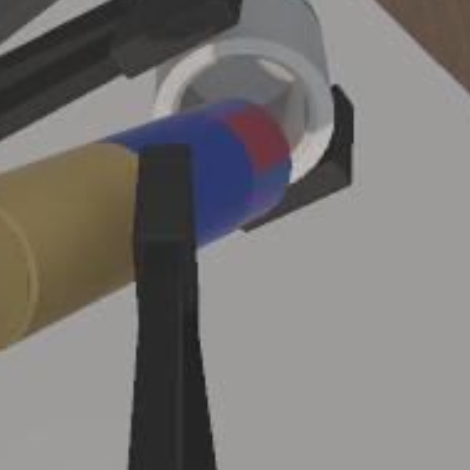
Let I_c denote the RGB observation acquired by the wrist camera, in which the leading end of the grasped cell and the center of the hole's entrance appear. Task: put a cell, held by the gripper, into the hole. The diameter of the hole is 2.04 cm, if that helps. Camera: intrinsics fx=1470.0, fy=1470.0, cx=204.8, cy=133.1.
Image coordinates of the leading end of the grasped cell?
[235, 158]
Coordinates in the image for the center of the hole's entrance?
[244, 119]
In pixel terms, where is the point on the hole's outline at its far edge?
[246, 175]
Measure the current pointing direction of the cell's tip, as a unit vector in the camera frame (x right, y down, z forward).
[0.47, -0.18, 0.87]
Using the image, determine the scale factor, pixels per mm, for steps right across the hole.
6.5
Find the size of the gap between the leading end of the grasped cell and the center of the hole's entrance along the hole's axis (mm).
13.2 mm
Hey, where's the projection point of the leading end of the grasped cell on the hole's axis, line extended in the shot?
[246, 163]
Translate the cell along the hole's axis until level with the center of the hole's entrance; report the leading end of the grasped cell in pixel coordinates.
[234, 114]
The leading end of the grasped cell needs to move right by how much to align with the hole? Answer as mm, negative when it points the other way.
1.5
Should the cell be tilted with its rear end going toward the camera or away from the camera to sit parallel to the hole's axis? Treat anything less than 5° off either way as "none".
away
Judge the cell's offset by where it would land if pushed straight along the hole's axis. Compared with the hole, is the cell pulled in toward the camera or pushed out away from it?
Pulled in
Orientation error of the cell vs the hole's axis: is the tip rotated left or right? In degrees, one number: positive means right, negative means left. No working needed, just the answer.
27
